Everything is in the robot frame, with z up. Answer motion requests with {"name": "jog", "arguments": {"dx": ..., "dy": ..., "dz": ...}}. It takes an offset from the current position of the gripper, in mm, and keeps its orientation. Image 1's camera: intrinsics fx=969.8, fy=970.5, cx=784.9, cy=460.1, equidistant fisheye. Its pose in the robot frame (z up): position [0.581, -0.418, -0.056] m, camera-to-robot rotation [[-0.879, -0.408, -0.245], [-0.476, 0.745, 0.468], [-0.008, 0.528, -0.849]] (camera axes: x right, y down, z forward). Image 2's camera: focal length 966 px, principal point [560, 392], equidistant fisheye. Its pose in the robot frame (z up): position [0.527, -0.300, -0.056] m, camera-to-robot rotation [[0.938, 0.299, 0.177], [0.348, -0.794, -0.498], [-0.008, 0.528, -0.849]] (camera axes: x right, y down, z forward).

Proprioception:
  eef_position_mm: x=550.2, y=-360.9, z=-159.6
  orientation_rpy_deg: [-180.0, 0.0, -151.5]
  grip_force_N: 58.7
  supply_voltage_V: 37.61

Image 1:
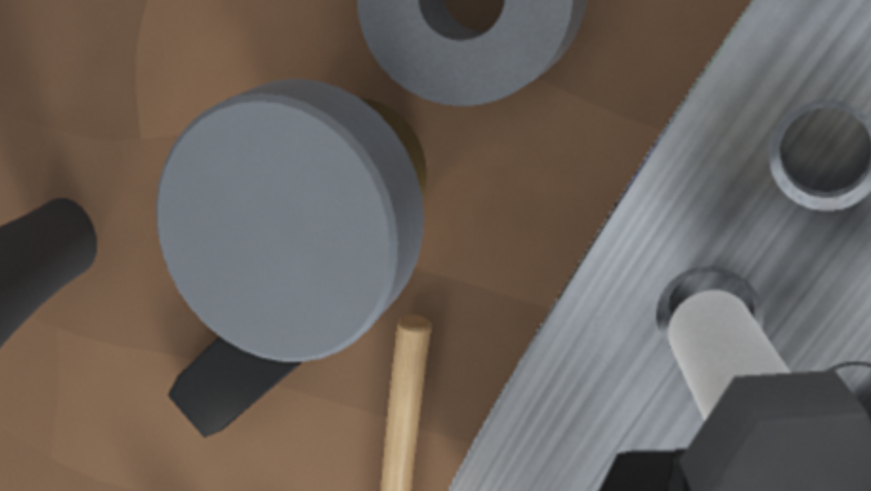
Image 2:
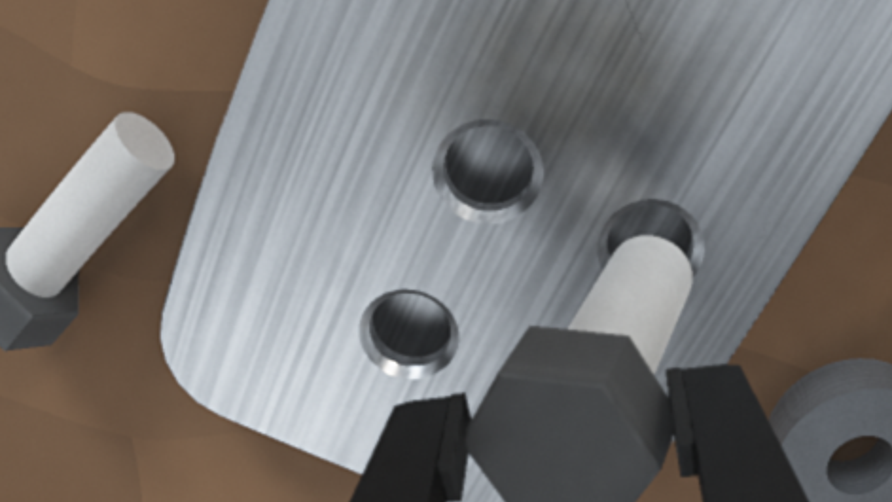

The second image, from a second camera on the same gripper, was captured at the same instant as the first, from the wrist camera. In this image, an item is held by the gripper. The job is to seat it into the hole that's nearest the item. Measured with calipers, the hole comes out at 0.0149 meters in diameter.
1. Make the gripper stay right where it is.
{"name": "jog", "arguments": {"dx": 0.0, "dy": 0.0, "dz": 0.0}}
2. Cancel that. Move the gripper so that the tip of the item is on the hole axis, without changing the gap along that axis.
{"name": "jog", "arguments": {"dx": 0.2, "dy": 1.2, "dz": 0.0}}
